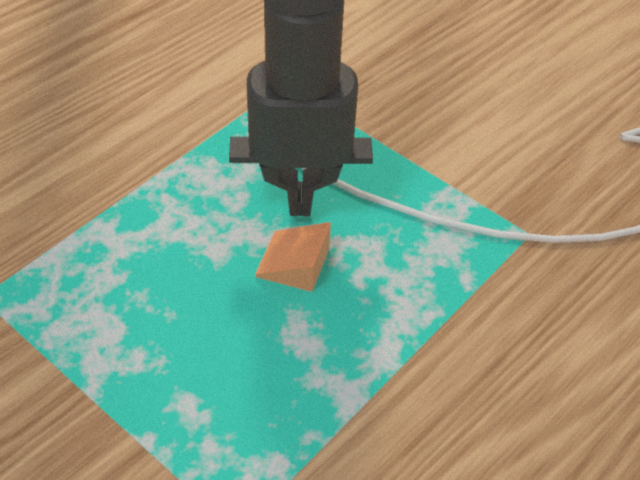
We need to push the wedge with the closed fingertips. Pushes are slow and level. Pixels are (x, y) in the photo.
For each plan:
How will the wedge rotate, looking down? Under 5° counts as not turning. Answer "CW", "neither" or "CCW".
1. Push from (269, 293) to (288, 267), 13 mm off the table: neither
